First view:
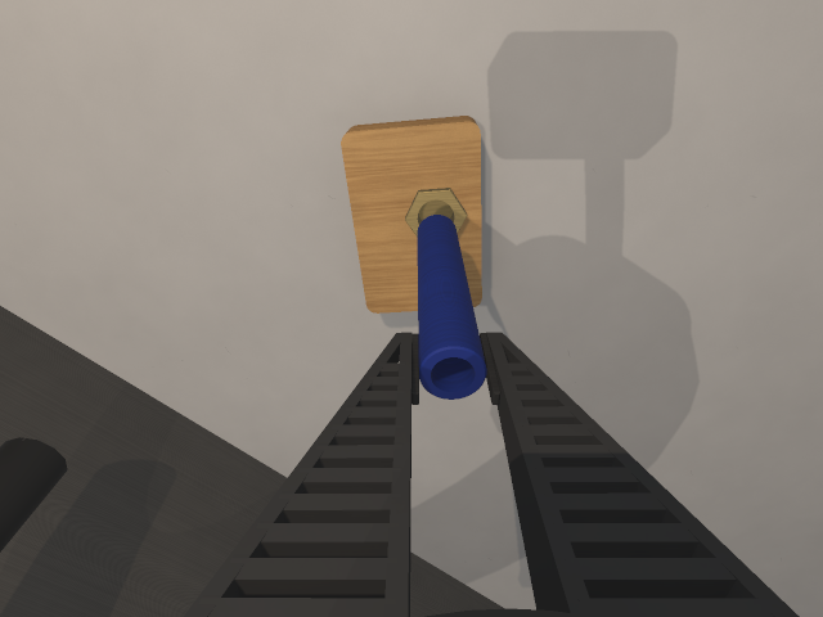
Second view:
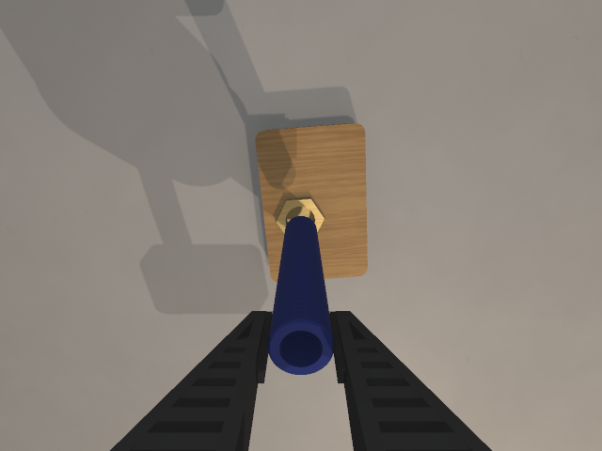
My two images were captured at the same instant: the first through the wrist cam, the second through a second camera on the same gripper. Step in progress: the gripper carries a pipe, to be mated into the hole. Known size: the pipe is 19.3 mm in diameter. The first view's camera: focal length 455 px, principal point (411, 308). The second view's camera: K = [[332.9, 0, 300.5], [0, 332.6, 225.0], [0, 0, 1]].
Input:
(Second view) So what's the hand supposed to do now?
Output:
It's lined up and straight, so push it straight in.
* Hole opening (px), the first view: (435, 218)
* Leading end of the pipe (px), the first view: (436, 233)
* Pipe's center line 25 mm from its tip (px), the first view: (439, 254)
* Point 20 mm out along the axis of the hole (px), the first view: (436, 231)
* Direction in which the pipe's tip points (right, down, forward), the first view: [0.01, -0.51, 0.86]
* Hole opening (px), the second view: (300, 220)
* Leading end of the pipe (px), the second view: (301, 231)
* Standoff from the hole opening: 22.5 mm
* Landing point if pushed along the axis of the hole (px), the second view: (300, 220)
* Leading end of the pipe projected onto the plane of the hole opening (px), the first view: (436, 217)
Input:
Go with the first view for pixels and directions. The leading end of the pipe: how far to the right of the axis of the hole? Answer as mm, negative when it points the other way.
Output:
0.0
